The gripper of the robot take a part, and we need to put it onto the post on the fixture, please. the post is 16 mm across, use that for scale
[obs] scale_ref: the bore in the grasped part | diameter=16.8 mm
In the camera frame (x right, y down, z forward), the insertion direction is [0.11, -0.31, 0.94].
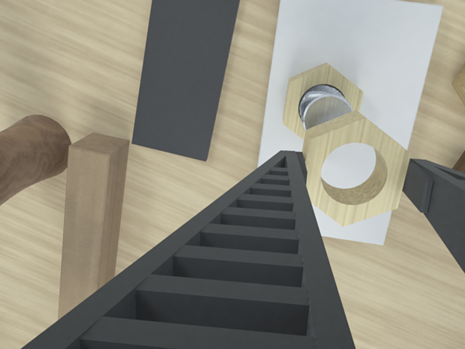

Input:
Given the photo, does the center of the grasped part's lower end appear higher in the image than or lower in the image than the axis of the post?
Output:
Lower
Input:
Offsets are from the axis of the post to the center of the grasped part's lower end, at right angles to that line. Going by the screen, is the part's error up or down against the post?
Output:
The error is down on the screen.
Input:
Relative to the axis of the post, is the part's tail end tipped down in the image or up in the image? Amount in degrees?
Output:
1° up
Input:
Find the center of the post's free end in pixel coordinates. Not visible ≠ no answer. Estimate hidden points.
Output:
[328, 120]
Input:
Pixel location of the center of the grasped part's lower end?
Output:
[345, 160]
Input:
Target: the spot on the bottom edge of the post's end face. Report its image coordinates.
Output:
[326, 143]
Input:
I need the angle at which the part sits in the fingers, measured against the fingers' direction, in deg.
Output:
0
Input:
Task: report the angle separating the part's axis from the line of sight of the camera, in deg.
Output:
17
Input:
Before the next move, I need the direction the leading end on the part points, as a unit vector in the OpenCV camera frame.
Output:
[0.09, -0.29, 0.95]
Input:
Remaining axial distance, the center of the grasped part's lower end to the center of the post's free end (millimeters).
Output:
Hard to tell when looking along the axis: probably 2 to 17 mm. A side view would help.
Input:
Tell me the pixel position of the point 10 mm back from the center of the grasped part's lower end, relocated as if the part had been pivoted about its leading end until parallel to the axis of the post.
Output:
[351, 171]
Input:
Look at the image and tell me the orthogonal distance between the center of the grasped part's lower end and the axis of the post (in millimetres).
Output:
10.6
